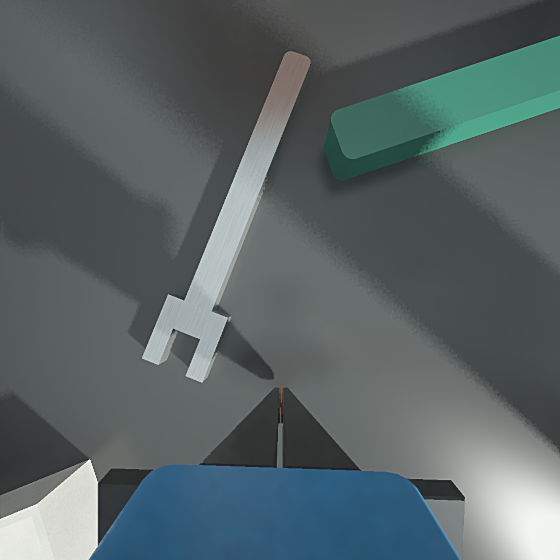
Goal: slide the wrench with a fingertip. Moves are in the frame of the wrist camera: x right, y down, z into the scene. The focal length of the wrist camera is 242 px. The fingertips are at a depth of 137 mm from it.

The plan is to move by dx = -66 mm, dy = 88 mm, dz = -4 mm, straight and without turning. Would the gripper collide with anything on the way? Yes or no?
No

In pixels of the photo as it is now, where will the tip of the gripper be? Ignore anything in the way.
(160, 555)

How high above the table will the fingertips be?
5 mm
